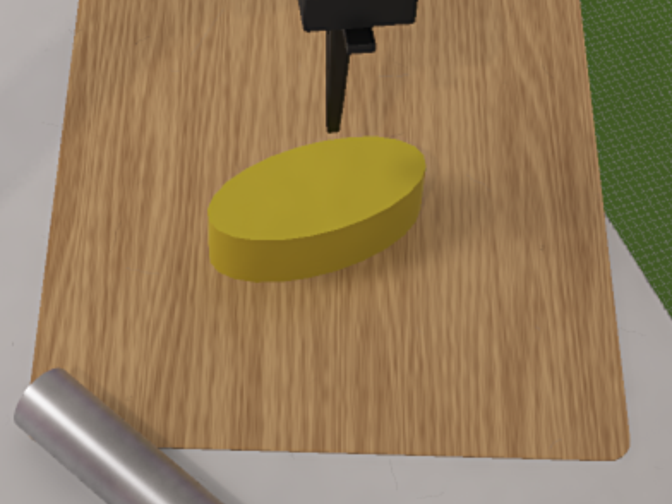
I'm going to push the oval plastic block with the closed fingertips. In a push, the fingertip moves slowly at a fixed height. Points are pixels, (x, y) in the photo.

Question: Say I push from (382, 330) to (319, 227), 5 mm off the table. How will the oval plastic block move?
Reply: It slides along with almost no turn.
